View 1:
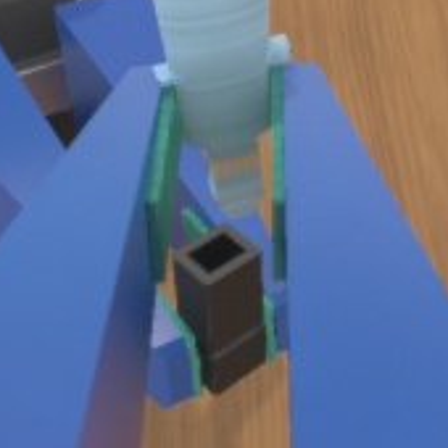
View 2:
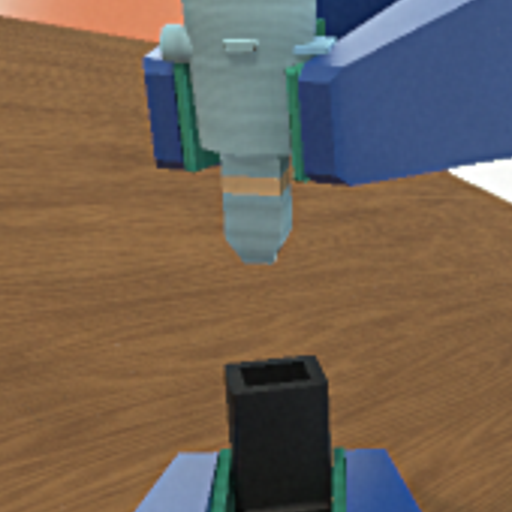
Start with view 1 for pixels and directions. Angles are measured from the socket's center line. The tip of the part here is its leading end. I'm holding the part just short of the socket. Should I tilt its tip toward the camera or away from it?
Away from the camera.
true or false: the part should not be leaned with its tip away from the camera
false
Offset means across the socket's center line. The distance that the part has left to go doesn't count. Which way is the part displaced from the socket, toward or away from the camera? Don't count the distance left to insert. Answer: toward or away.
toward
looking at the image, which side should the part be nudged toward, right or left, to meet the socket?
left
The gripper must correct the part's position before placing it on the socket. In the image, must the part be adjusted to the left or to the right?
To the left
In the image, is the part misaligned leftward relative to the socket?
No
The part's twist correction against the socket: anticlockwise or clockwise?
The twist correction is anticlockwise.
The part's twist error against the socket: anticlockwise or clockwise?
The twist error is clockwise.
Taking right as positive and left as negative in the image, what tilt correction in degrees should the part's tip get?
-3°
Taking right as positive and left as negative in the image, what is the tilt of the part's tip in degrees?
3°
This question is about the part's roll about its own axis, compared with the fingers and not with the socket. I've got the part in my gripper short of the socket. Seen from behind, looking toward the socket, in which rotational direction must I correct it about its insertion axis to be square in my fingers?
Clockwise
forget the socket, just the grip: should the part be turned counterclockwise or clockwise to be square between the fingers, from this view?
clockwise
